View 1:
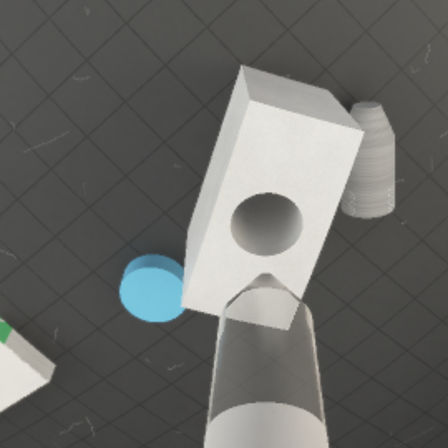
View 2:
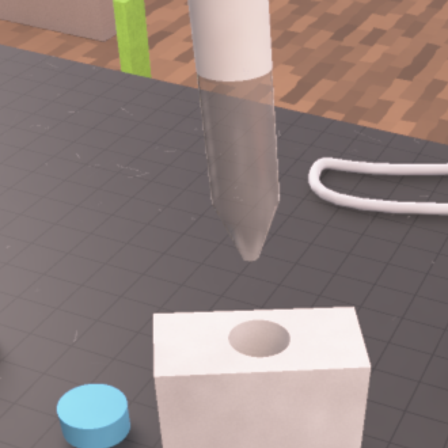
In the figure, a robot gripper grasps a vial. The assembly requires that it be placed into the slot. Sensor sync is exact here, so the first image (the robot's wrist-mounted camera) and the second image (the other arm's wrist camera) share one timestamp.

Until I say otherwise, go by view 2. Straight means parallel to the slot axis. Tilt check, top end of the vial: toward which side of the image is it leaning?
Left
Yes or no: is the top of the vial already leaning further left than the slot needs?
yes
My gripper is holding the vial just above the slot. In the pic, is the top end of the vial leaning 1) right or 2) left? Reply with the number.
2
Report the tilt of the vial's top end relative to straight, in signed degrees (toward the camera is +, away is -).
-4°
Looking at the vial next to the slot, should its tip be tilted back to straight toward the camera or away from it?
Its tip should be tilted back away from the camera.
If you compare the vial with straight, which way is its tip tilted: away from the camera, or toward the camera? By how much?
Toward the camera, 4 degrees
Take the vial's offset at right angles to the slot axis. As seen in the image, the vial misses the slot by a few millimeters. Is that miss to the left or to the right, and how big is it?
To the left, 3.1 mm
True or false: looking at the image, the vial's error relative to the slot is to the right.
False
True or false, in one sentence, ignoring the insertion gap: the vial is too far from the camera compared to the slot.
True, it is too far from the camera.
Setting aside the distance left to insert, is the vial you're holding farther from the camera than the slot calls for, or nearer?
Farther
